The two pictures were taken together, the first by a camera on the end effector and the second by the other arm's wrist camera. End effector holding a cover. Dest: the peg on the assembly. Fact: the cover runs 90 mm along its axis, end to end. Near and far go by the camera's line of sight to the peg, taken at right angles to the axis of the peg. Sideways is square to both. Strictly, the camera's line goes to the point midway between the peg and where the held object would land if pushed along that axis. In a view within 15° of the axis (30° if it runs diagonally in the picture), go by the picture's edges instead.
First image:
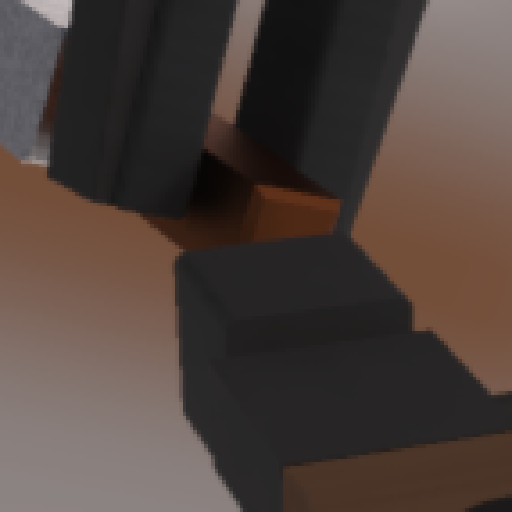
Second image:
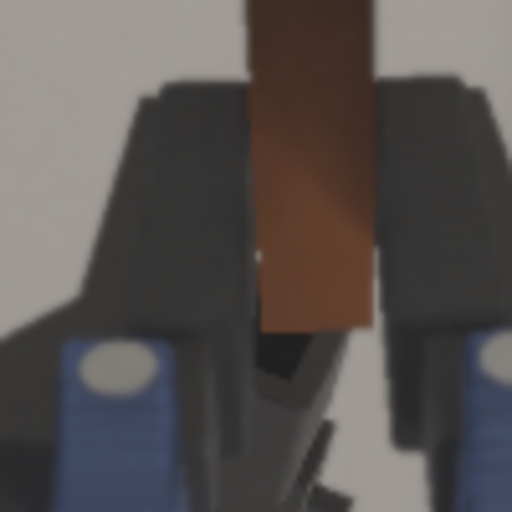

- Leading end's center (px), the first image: (266, 325)
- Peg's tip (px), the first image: (288, 245)
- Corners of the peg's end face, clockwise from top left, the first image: (265, 198), (336, 211), (311, 290), (240, 279)
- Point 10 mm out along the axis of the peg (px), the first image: (343, 286)
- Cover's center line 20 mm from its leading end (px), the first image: (340, 420)
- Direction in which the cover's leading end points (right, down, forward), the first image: [-0.38, -0.49, 0.78]
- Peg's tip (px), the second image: (317, 299)
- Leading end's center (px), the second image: (258, 325)
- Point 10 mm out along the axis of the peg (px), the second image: (318, 373)
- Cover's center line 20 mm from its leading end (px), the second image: (230, 447)
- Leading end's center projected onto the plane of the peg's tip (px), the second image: (254, 260)
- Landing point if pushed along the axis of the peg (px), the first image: (220, 289)
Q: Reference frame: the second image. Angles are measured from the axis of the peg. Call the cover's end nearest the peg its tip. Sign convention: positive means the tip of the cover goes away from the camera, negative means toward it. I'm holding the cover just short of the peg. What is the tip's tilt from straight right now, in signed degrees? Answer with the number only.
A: -2
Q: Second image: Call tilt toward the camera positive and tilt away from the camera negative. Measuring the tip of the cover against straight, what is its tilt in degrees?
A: +2°
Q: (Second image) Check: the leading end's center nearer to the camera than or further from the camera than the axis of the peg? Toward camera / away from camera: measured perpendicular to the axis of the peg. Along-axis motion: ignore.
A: Further
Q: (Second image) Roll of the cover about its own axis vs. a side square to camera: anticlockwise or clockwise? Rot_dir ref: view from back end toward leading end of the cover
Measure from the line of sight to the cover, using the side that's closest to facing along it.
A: Anticlockwise
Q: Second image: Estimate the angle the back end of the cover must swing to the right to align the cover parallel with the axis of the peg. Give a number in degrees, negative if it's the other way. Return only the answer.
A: 11
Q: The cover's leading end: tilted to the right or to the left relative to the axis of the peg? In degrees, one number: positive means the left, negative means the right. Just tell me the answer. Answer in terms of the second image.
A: -11
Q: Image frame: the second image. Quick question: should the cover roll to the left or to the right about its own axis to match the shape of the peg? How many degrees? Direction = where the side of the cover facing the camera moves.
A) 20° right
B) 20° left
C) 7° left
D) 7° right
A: A
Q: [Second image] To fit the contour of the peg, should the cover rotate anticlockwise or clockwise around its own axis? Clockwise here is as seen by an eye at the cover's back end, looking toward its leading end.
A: Clockwise
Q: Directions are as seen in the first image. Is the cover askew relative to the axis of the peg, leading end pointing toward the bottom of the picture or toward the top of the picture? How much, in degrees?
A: 6° up
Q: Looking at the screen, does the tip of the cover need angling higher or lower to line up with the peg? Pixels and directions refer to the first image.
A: Lower
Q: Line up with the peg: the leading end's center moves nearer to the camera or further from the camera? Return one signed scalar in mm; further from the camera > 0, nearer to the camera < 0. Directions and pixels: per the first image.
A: 3.0
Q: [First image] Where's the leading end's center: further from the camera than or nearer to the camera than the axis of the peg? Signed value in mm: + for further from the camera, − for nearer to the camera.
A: -3.0
